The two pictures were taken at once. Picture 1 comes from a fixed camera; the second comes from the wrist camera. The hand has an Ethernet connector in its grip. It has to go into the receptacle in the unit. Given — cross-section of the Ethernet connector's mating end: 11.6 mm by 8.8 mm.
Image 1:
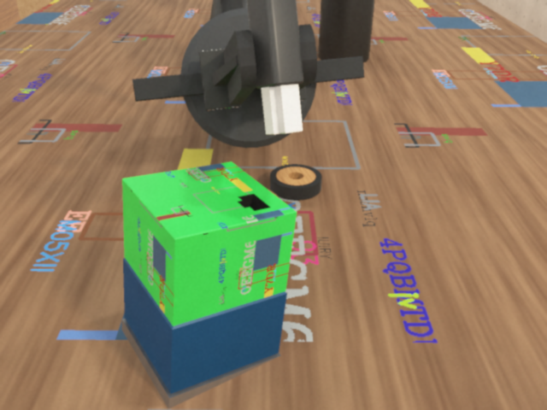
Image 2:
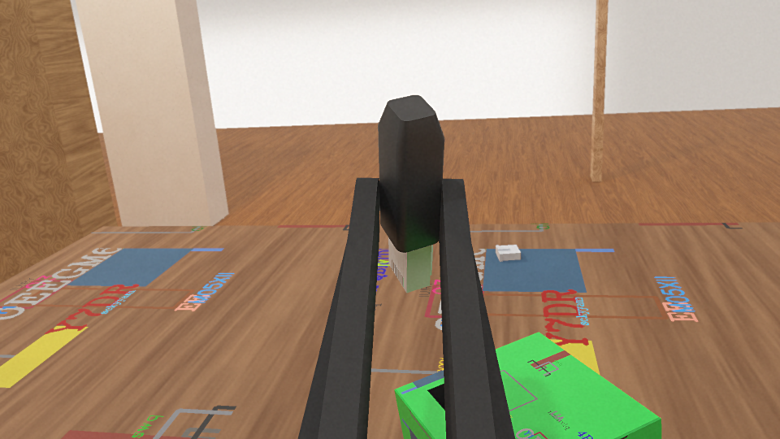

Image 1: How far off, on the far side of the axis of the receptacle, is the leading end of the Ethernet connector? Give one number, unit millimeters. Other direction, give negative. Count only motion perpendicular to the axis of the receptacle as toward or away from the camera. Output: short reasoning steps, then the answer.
Image 1: tip at (284, 132), receptacle at (254, 202)
Image 2: tip at (408, 275), receptacle at (449, 396)
Let g be the gap along the axis, d the offset away from image 1's camera, and s the offset to the right in image 1
s ≈ 7.8 mm
In image 1 it looks 23.5 mm out along the axis: 0.89 g + 0.46 d - 0.01 s = 23.5
In image 2 it looks 32.0 mm out along the axis: 0.81 g - 0.58 d + 0.13 s = 32.0
Solving: g = 31.4 mm, d = -9.5 mm
Answer: -9.5
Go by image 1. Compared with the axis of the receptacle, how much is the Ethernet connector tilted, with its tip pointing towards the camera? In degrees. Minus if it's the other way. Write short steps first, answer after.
If it were straight, the Ethernet connector would be seen about 70° from end-on
It's seen about 88° from end-on
Its back end leans 88 - 70 = 18° farther from the camera, so its tip points closer to the camera
Answer: 18
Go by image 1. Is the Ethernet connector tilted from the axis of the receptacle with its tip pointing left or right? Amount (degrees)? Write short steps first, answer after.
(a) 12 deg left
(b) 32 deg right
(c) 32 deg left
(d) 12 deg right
Tip at (284, 132)
30 mm back along its center line: (274, 37)
If it were straight, that would be at (295, 38)
The difference has a component of 20.6 px left
At about 3.23 px/mm, that's 20.6 / 3.23 = 6.4 mm
Its back end leans asin(6.4 / 30) = 12° that way, so its tip points right
Answer: d
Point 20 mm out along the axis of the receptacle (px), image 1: (259, 151)
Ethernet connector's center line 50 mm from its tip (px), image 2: (411, 109)
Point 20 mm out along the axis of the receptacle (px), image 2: (438, 331)
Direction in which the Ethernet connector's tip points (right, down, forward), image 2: [0.01, 0.77, 0.64]
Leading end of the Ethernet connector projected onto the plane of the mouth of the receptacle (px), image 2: (426, 375)
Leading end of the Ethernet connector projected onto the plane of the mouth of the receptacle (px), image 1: (274, 216)
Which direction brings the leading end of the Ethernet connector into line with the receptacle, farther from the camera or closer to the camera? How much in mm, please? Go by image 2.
Closer, 11.3 mm
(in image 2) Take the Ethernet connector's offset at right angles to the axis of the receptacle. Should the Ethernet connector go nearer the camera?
Yes
